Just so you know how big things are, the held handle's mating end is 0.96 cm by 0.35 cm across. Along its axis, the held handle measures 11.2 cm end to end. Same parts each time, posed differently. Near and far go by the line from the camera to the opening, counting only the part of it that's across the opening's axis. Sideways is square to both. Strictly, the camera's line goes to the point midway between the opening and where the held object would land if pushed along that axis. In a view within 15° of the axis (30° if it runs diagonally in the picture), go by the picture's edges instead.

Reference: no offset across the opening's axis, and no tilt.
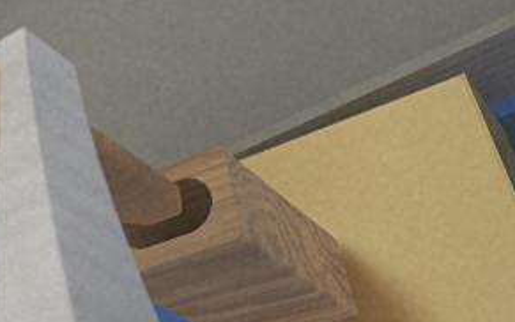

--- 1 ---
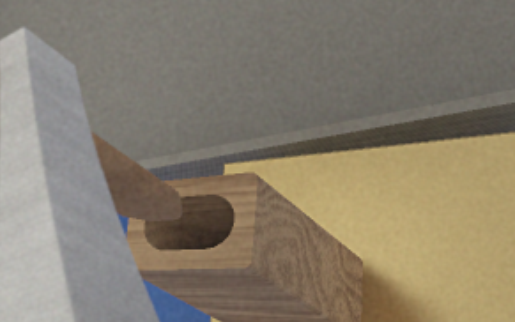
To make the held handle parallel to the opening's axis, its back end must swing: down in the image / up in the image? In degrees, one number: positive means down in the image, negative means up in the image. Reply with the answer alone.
-0.1
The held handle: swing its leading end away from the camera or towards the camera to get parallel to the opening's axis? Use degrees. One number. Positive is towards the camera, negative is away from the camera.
-0.1

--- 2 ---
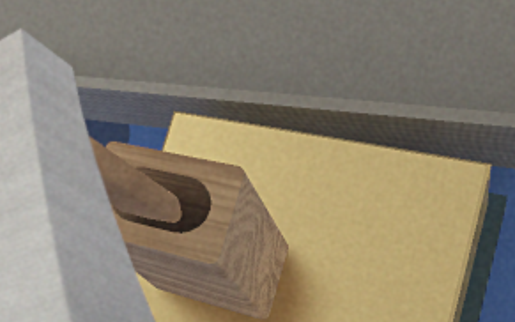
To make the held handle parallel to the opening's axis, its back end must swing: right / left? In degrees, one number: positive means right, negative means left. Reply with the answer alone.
14.5
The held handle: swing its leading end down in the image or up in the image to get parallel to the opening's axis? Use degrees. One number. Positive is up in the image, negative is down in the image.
6.3
